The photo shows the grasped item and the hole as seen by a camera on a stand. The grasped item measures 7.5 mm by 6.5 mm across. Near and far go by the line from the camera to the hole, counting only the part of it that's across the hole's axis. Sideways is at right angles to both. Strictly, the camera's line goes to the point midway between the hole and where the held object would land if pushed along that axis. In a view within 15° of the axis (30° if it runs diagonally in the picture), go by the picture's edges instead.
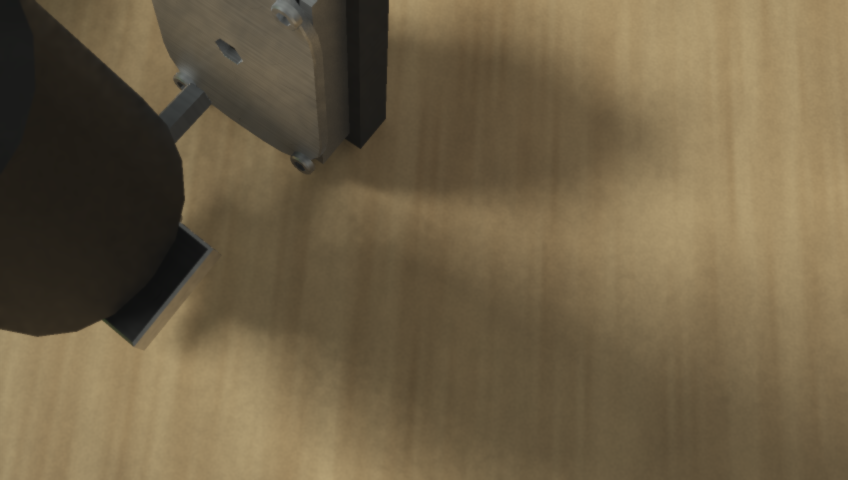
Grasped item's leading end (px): x=199, y=94
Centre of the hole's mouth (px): x=228, y=51
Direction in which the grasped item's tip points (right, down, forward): [0.58, -0.73, 0.37]
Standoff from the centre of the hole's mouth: 10 mm
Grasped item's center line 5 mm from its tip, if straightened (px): x=185, y=109
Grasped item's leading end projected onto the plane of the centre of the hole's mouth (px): x=227, y=63
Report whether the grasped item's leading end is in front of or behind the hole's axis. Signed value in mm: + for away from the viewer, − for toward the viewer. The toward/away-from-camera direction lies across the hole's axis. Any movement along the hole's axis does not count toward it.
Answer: 6
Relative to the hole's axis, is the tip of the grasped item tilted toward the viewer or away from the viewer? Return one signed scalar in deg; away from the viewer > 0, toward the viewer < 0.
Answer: 2
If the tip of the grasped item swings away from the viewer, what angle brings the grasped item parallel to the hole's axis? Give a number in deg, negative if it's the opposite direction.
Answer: -2
